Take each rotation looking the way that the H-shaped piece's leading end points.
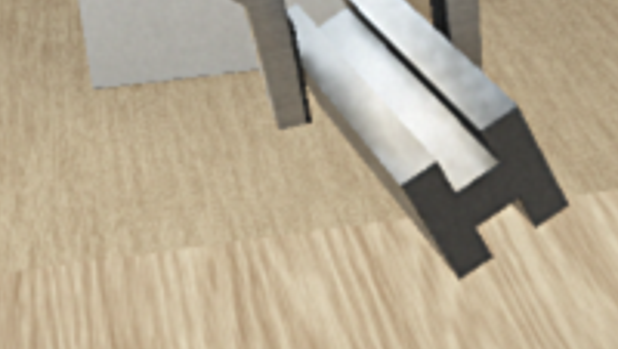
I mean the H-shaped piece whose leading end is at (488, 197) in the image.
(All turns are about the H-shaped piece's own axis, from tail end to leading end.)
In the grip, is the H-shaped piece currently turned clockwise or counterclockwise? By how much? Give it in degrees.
Clockwise, 21°

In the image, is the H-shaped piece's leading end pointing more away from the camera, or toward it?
Toward
